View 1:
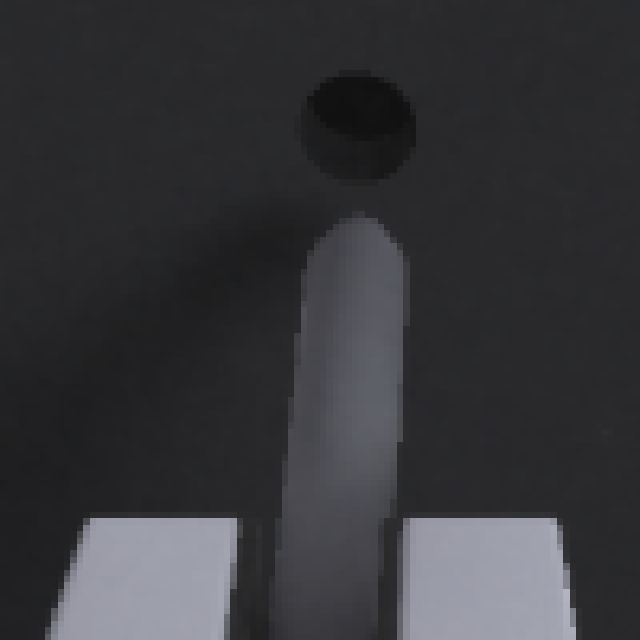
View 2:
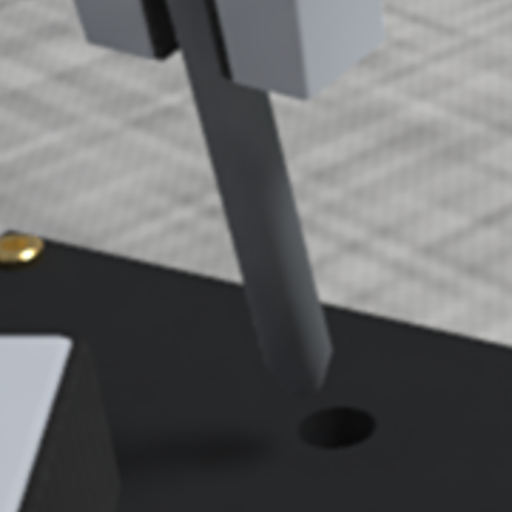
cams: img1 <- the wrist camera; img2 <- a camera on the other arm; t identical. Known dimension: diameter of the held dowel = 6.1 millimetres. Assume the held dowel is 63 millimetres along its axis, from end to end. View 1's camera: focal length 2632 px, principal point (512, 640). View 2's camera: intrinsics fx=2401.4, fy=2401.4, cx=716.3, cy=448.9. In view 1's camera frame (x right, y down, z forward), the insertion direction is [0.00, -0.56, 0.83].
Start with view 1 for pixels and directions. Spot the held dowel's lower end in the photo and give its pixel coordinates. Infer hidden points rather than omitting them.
(359, 235)

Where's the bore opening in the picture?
(357, 129)

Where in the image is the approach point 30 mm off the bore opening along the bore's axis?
(330, 354)

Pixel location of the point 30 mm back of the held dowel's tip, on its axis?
(334, 558)

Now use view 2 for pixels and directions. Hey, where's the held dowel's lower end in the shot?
(305, 385)

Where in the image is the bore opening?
(337, 427)

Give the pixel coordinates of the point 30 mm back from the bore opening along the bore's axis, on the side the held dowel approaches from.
(305, 139)

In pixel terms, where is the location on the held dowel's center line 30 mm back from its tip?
(234, 108)

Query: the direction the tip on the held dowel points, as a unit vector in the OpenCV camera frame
[0.09, 0.76, 0.65]

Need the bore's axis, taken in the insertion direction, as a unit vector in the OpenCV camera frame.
[0.01, 0.84, 0.54]

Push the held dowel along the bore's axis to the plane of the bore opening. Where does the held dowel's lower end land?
(312, 448)

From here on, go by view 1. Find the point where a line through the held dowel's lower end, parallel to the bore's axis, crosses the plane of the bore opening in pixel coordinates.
(364, 188)

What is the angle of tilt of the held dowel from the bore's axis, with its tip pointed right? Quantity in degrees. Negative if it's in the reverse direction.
-1

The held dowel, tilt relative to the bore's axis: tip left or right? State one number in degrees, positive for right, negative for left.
-1

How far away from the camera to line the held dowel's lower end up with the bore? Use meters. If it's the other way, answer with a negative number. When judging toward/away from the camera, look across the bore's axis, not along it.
-0.004

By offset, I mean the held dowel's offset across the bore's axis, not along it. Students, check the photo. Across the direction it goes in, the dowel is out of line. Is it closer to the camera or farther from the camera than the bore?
Farther

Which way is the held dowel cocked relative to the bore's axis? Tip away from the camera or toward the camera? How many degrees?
toward, 9 deg

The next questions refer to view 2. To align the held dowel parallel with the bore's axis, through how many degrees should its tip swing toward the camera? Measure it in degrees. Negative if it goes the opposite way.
7

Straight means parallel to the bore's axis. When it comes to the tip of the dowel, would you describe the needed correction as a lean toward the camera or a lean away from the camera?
Toward

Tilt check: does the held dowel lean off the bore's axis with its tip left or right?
right

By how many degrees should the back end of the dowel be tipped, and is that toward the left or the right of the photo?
6°, toward the right.
